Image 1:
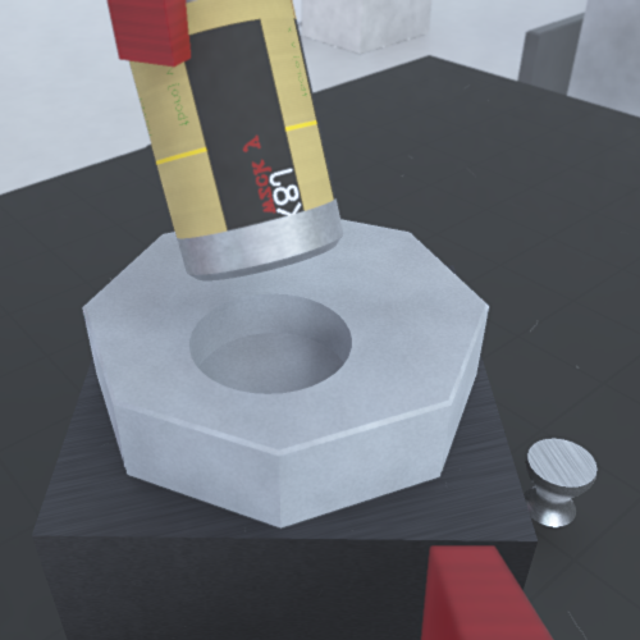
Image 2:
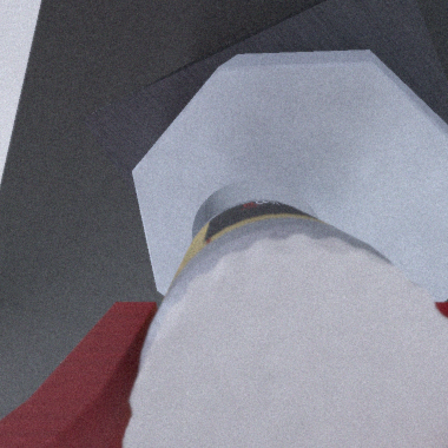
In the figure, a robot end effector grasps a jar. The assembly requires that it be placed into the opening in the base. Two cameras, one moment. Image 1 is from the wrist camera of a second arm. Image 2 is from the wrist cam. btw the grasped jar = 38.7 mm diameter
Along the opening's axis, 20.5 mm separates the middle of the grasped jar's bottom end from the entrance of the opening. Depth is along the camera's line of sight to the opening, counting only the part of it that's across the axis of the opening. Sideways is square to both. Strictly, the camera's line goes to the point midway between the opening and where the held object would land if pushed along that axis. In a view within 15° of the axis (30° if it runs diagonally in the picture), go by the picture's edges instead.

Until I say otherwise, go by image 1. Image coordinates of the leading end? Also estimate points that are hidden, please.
[266, 260]
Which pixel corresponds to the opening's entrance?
[270, 339]
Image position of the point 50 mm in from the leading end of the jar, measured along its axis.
[213, 46]
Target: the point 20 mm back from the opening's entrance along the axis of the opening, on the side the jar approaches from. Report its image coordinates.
[268, 272]
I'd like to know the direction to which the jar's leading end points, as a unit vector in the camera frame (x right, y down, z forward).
[0.24, 0.94, 0.23]
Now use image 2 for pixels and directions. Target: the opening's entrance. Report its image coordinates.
[258, 241]
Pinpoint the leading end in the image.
[259, 271]
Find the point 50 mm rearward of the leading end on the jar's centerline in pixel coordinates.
[279, 328]
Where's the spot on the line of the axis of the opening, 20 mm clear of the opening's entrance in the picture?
[245, 278]
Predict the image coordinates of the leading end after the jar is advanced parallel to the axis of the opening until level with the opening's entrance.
[271, 233]
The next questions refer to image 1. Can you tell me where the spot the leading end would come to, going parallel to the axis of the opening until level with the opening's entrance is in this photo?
[268, 328]
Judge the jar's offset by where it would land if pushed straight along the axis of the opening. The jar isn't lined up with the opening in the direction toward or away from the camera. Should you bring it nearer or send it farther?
Nearer
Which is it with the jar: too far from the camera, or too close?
Too far from the camera, 5 mm.
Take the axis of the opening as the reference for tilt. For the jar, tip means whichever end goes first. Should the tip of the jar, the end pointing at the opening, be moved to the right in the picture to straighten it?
No
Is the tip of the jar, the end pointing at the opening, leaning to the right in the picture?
Yes
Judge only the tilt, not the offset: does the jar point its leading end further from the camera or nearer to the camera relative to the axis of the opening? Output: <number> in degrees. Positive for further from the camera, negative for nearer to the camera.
-24
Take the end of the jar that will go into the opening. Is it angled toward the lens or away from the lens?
Toward the lens
